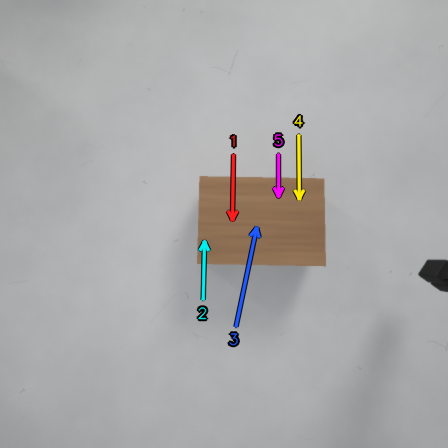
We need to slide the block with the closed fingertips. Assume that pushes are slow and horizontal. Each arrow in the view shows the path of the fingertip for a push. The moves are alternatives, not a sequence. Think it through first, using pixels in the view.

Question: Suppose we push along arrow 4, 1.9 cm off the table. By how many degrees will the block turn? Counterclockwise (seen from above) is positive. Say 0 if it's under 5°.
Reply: Center of mass: (258, 223)
Path: (298, 135) to (299, 198)
Looking along the push, its line passes 2.7 cm left of the center of mass.
Pushing on the left turns it clockwise.
Answer: -18

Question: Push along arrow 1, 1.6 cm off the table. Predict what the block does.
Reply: Center of mass: (258, 223)
Path: (233, 155) to (232, 219)
Looking along the push, its line passes 1.7 cm right of the center of mass.
Pushing on the right turns it counterclockwise.
Answer: It slides, and turns counterclockwise by about 30° (seen from above).
